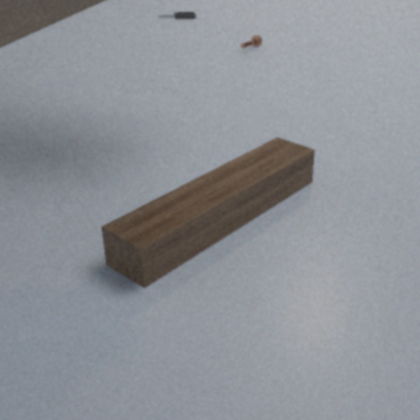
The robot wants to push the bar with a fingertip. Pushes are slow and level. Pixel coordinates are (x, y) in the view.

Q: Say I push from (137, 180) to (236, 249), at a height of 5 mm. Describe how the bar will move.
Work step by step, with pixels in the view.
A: In the view, it goes mostly right.
The center of mass is at (220, 201). Projected to the push's height, it's at (220, 211).
The push's line passes below the center of mass.
Pushing right, below the center of mass, turns it counterclockwise.
Answer: It slides, and turns counterclockwise by about 35° (seen from above).
